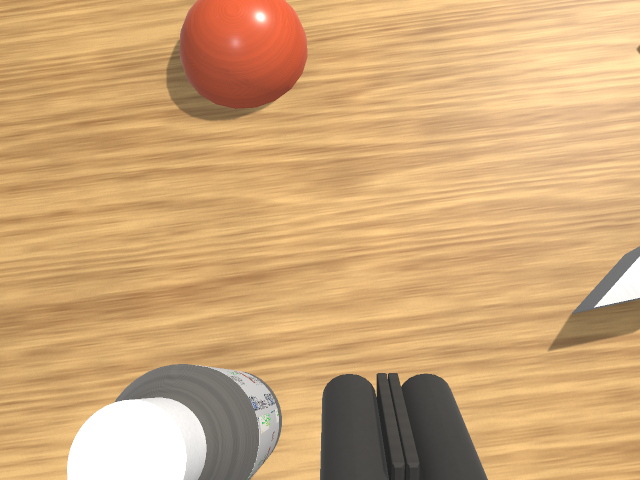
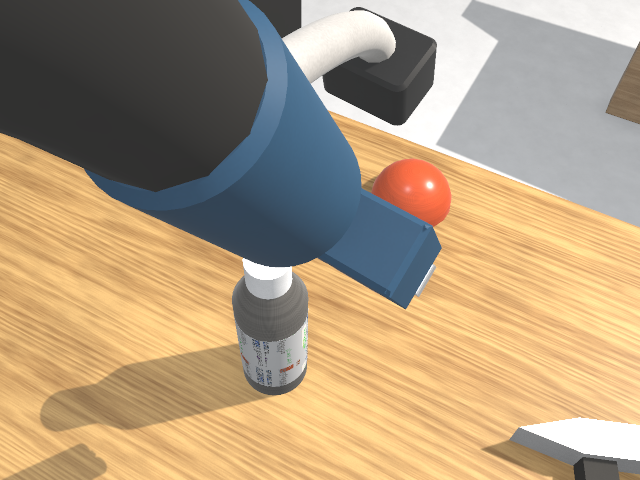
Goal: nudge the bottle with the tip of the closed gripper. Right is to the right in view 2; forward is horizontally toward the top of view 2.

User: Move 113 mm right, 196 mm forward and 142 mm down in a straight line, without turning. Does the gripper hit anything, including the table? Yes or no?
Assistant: No
